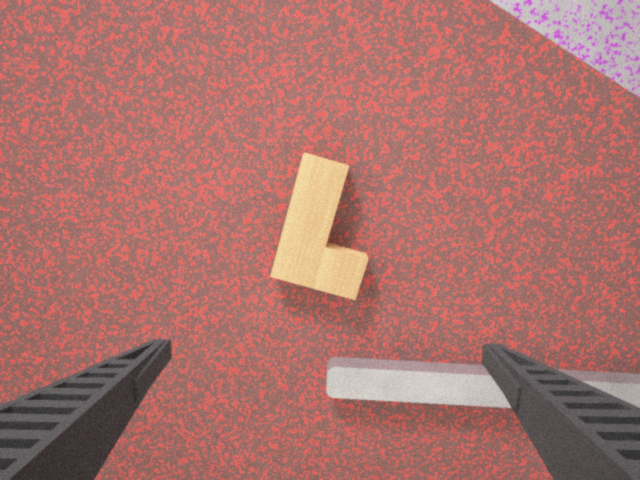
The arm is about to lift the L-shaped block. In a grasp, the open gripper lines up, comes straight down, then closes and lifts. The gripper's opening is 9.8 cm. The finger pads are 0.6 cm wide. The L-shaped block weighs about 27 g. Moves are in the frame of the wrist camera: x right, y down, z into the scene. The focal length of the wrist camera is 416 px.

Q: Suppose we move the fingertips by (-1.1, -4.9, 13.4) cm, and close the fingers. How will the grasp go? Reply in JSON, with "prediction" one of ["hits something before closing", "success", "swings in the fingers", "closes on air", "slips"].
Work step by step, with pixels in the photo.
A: Open fingertips: (229, 217) and (382, 219)
Their height above the table: 0.6 cm
Way in: clear.
The fingers overlap it by 0.9 cm from their tips.
Width at the pads: 3.0 cm
Once gripped, the pads press on it about 15° from head-on.
Weight: about 27 g
Center of mass: (317, 234), 1.1 cm horizontally from the middle of where it's gripped
The pads can hold that.
Answer: {"prediction": "success"}

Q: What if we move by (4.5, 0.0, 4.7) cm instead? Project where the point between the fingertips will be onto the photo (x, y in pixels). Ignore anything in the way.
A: (428, 321)

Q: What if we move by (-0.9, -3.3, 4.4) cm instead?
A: (303, 245)

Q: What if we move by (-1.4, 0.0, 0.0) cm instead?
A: (282, 350)

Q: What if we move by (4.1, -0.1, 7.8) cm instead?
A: (404, 306)
